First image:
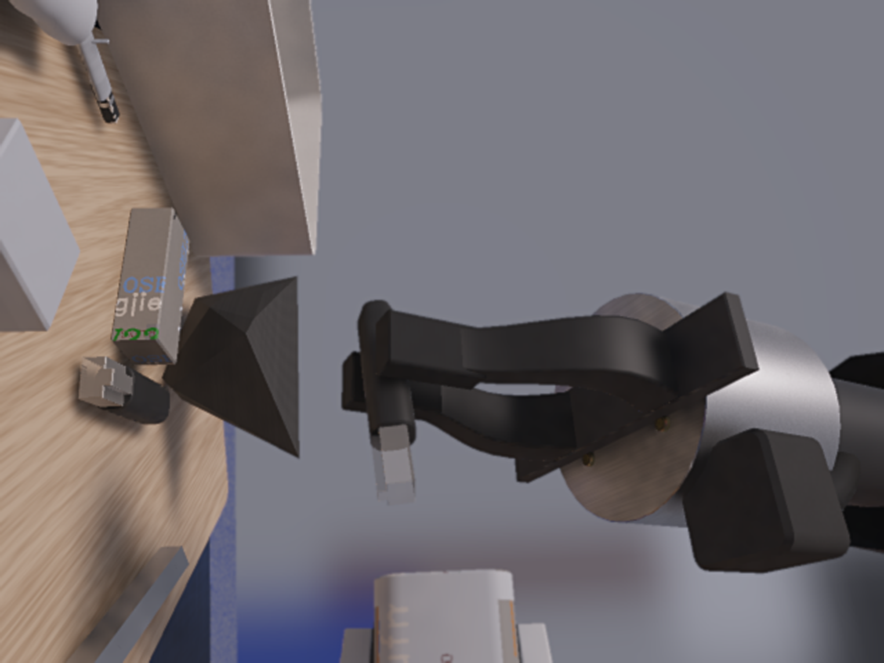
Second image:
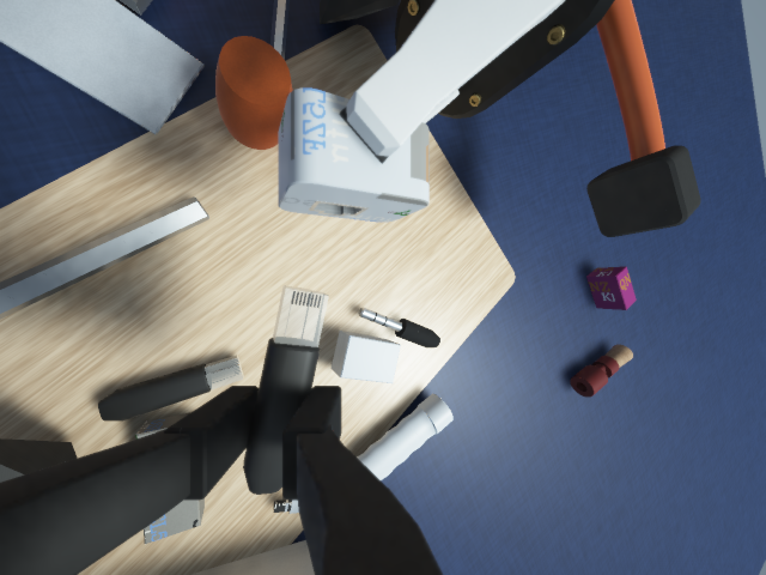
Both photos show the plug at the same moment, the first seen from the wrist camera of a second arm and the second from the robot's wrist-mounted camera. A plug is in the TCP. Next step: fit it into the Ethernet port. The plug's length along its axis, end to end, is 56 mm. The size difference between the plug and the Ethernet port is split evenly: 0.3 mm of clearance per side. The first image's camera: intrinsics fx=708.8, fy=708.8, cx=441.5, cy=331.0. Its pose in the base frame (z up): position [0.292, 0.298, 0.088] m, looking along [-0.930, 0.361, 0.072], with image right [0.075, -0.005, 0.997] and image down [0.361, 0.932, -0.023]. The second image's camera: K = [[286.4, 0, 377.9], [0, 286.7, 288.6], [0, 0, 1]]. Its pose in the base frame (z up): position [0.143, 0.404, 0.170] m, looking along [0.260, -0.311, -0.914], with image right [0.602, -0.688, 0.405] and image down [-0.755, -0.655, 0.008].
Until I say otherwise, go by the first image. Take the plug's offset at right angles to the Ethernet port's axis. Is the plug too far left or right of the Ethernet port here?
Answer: left
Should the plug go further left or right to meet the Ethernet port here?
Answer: right
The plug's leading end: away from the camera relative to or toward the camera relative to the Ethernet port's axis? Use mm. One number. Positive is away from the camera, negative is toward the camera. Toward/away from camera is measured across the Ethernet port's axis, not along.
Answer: 7.8
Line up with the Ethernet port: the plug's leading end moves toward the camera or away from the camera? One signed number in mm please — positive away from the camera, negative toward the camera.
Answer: -7.8
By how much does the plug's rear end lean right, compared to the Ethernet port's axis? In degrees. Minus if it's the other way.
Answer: -6.4
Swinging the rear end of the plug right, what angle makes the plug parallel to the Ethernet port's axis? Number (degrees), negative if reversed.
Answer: 6.4
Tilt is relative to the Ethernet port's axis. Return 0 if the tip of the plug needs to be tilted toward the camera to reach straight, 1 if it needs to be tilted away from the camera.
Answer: 1
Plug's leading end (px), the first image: (401, 493)
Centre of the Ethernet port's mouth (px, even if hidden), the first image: (425, 589)
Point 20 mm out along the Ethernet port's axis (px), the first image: (422, 493)
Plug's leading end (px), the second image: (306, 290)
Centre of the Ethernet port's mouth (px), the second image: (338, 209)
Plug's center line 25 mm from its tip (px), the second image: (287, 377)
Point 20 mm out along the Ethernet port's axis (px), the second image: (338, 281)
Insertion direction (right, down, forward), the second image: [0.00, -1.00, 0.00]
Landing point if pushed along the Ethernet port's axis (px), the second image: (306, 209)
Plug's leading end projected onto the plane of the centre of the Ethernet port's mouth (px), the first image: (403, 595)
